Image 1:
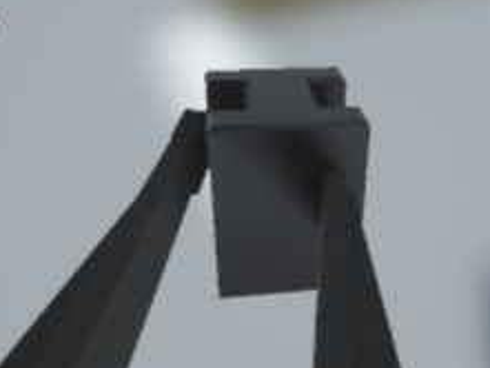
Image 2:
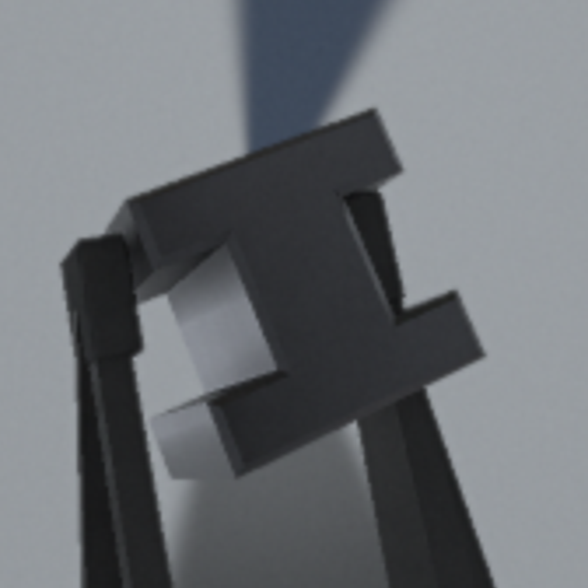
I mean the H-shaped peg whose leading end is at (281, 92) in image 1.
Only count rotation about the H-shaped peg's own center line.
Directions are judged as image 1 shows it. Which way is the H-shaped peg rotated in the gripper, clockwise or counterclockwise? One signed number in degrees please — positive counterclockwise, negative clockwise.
12
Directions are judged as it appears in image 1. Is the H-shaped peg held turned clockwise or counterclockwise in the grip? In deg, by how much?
12 deg counterclockwise
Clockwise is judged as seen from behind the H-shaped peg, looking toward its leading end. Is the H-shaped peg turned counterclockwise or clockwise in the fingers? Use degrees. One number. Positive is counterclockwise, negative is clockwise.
-12
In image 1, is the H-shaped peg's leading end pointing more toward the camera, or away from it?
Toward
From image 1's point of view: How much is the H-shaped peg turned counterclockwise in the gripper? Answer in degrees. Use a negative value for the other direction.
12
